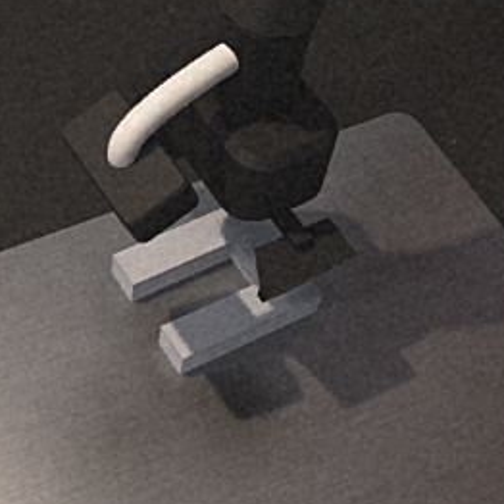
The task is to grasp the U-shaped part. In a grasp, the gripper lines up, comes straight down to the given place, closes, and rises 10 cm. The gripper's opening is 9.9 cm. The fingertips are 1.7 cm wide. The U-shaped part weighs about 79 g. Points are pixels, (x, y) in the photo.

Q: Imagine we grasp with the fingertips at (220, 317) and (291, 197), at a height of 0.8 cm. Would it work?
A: No
